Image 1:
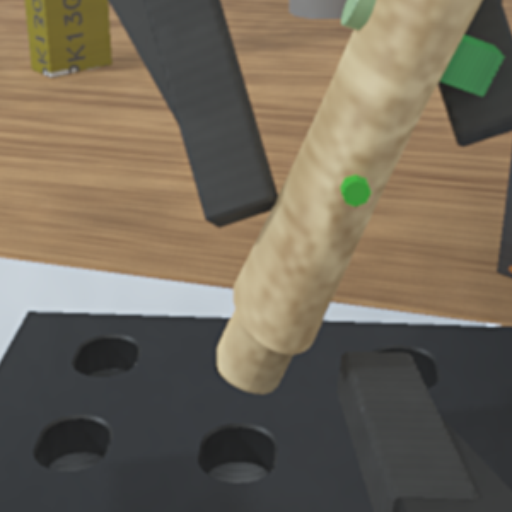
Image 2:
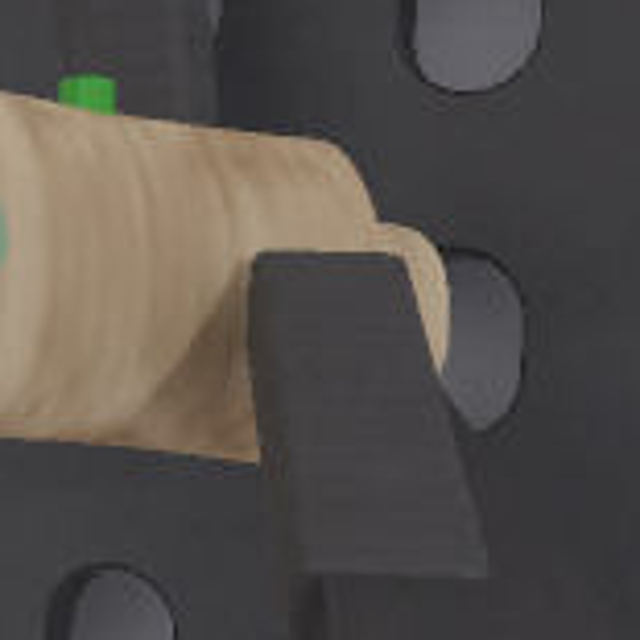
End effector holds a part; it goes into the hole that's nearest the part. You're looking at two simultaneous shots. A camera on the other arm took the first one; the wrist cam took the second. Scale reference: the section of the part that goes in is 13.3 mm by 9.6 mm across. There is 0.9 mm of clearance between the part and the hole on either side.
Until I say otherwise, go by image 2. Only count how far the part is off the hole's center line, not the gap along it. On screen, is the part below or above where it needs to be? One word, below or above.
above

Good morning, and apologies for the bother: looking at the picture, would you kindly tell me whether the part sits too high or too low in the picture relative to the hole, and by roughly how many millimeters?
Too high, by 1.2 mm

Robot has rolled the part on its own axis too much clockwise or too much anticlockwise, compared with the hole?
anticlockwise

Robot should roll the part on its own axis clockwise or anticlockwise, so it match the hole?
clockwise

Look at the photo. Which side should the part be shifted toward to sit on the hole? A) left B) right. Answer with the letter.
B

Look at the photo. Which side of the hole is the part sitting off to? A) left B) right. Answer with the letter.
A

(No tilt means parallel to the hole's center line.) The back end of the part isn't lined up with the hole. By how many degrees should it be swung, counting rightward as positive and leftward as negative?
+22°

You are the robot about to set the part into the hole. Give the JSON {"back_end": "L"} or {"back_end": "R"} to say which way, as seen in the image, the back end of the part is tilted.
{"back_end": "L"}

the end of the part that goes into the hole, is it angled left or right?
right
